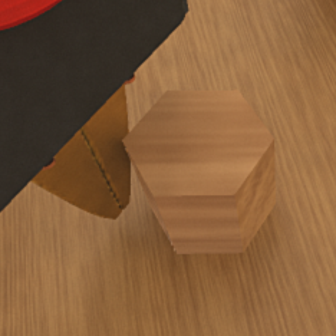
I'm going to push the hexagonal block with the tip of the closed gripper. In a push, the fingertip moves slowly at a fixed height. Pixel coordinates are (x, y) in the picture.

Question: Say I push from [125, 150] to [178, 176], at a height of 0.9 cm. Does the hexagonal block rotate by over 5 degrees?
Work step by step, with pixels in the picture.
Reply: In the picture, it goes mostly right.
The center of mass is at [206, 175]. Projected to the push's height, it's at [210, 192].
The push's line passes through the center of mass.
Pushing right, through the center of mass, slides it with almost no turn.
Answer: No.
